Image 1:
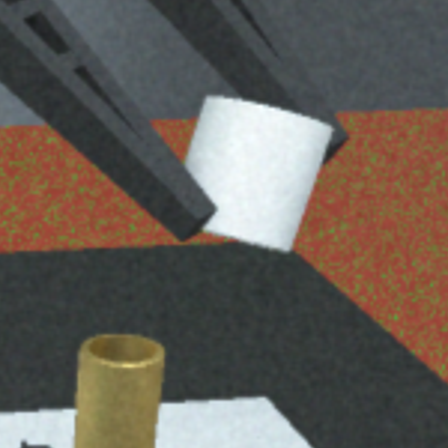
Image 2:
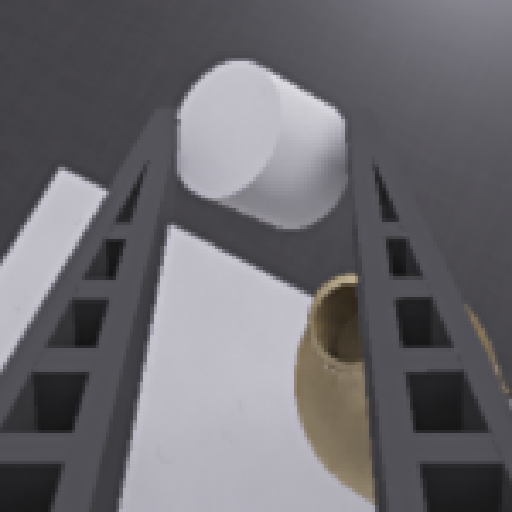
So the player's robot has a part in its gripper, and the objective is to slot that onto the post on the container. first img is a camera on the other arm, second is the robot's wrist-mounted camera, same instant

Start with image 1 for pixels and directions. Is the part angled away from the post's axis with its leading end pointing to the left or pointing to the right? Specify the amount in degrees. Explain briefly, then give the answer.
Leading end at (226, 237)
10 mm back along its center line: (249, 169)
If it were straight, that would be at (235, 168)
The difference has a component of 15.5 px to the right
At about 7.25 px/mm, that's 15.5 / 7.25 = 2.1 mm
Its upper end leans asin(2.1 / 10) = 12° that way, so its leading end points to the left
Answer: Left, 12 degrees
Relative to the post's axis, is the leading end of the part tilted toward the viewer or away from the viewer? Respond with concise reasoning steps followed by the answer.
If it were straight, the part would be seen about 73° from end-on
It's seen about 90° from end-on
Its upper end leans 90 - 73 = 17° away from the viewer, so its leading end points toward the viewer
Answer: Toward
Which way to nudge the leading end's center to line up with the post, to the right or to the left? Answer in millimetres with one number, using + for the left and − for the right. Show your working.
Leading end at (226, 237), post at (122, 348)
Gap along the axis ≈ 22.3 mm
Pushed straight on, it lands at (209, 377)
Its miss has a component of 89.4 px to the right
Scale that way ≈ 6.47 px/mm
Offset = 89.4 / 6.47 = 13.8 mm
Answer: 13.8
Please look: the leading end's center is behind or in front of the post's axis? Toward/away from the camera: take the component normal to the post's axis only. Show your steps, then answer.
Image 1: leading end at (226, 237), post at (122, 348)
Image 2: leading end at (299, 163), post at (350, 322)
Let g be the gap along the axis, d the offset away from image 1's camera, and s the offset to the right in image 1
s ≈ 13.8 mm
In image 1 it looks 17.1 mm out along the axis: 0.93 g + 0.37 d - 0.01 s = 17.1
In image 2 it looks 7.9 mm across the axis (right is positive): -1.0 d - 0.09 s = 7.9
Solving: g = 22.2 mm, d = -9.1 mm
Answer: In front
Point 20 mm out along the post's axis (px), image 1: (132, 229)
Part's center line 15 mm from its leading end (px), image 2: (238, 133)
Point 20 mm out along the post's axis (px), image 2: (323, 286)
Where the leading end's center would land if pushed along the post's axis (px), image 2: (330, 213)
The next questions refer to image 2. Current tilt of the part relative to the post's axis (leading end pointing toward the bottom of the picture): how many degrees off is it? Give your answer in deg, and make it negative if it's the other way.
-2
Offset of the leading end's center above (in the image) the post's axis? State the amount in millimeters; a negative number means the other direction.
16.4
